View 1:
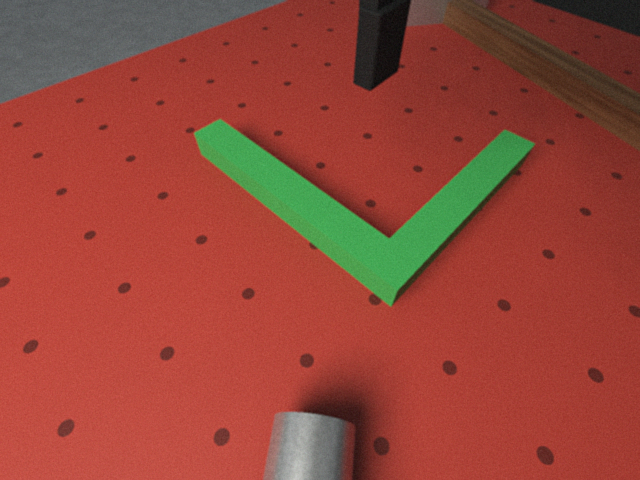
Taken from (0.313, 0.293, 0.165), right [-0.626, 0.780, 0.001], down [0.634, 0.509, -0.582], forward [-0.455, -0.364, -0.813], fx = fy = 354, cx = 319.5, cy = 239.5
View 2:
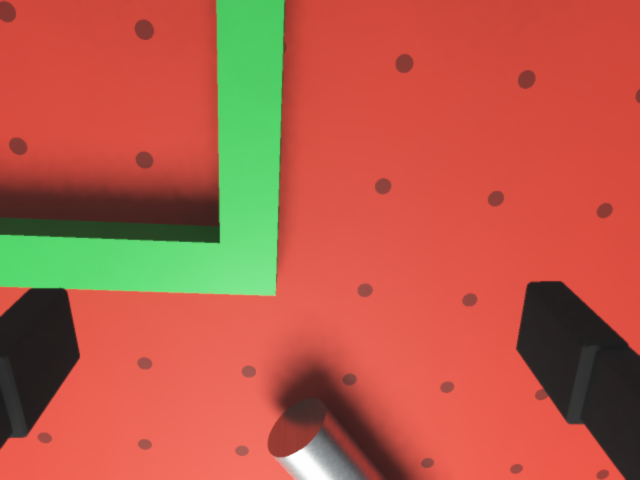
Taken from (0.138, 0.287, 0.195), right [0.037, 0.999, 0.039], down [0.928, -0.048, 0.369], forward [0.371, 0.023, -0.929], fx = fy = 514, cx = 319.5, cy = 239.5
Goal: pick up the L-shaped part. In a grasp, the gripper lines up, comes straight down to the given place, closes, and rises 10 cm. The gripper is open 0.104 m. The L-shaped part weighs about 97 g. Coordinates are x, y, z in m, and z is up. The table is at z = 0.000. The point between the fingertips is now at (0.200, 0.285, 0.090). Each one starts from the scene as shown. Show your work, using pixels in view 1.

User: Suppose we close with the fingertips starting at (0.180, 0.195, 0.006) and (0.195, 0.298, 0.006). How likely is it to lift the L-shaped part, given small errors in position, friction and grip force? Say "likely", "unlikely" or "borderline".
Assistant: Open fingertips: (330, 174) and (471, 279)
Their height above the table: 0.006 m
Way in: clear.
The fingers overlap it by 0.012 m from their tips.
Width at the pads: 0.021 m
Once gripped, the pads press on it head-on.
Weight: about 97 g
Center of mass: (367, 198), 0.041 m horizontally from the middle of where it's gripped
The pads can hold that.
Answer: likely

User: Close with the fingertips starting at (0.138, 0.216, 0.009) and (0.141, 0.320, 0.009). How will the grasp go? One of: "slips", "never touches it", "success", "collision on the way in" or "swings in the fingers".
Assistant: Open fingertips: (394, 149) and (552, 230)
Their height above the table: 0.009 m
Way in: clear.
The fingers overlap it by 0.009 m from their tips.
Width at the pads: 0.021 m
Once gripped, the pads press on it head-on.
Weight: about 97 g
Center of mass: (367, 198), 0.065 m horizontally from the middle of where it's gripped
The pads can hold that.
Answer: success

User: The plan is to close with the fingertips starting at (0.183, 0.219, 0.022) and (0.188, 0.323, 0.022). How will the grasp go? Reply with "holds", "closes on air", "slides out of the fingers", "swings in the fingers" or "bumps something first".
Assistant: Open fingertips: (360, 175) and (541, 280)
Their height above the table: 0.022 m
Way in: clear.
Between the pads: nothing. They close 0.004 m short of it.
Answer: closes on air

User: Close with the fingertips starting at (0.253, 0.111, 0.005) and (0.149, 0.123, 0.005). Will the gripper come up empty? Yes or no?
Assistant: Open fingertips: (154, 179) and (279, 110)
Their height above the table: 0.005 m
Way in: clear.
The fingers overlap it by 0.013 m from their tips.
Width at the pads: 0.020 m
Once gripped, the pads press on it head-on.
Weight: about 97 g
Center of mass: (367, 198), 0.113 m horizontally from the middle of where it's gripped
The pads can hold that.
Answer: No

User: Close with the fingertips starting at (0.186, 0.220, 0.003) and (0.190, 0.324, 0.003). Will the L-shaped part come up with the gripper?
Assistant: Open fingertips: (355, 201) and (520, 303)
Their height above the table: 0.003 m
Way in: clear.
The fingers overlap it by 0.015 m from their tips.
Width at the pads: 0.021 m
Once gripped, the pads press on it head-on.
Weight: about 97 g
Center of mass: (367, 198), 0.040 m horizontally from the middle of where it's gripped
The pads can hold that.
Answer: Yes
